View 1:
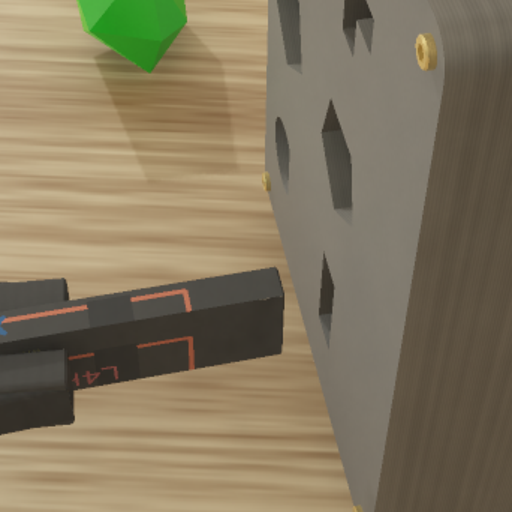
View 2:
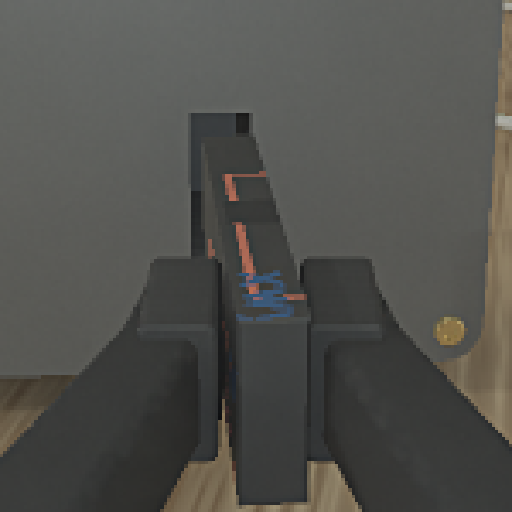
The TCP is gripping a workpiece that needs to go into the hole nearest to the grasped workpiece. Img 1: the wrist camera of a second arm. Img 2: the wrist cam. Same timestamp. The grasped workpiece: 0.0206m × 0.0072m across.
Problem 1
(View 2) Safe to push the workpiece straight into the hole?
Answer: Yes. It's lined up and straight, so guide it straight in.
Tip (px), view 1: [280, 310]
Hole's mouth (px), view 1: [326, 301]
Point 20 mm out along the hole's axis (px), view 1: [230, 317]
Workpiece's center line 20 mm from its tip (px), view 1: [183, 327]
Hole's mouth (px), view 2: [220, 186]
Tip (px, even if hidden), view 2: [228, 205]
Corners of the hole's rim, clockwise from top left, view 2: [188, 113], [250, 111], [251, 255], [191, 257]
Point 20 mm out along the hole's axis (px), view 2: [229, 230]
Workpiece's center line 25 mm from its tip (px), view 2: [242, 266]
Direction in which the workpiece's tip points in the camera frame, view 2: [-0.09, -0.37, 0.92]
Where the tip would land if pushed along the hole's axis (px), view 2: [224, 184]
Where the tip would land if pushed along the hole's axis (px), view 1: [326, 302]
